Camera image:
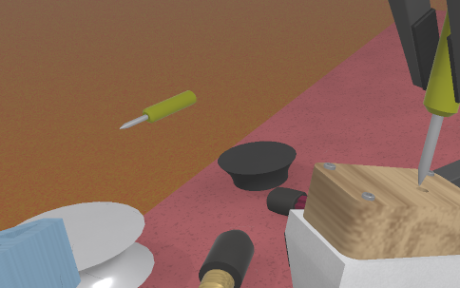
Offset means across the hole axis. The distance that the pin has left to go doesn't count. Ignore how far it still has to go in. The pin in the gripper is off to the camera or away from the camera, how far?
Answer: To the camera, 5.3 mm.
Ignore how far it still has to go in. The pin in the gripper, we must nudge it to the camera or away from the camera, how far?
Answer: Away from the camera, 5.3 mm.
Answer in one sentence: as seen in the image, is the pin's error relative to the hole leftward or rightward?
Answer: Its error is leftward.
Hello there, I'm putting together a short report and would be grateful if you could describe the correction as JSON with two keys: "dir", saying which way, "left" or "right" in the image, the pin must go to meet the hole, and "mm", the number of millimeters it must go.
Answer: {"dir": "right", "mm": 1.5}
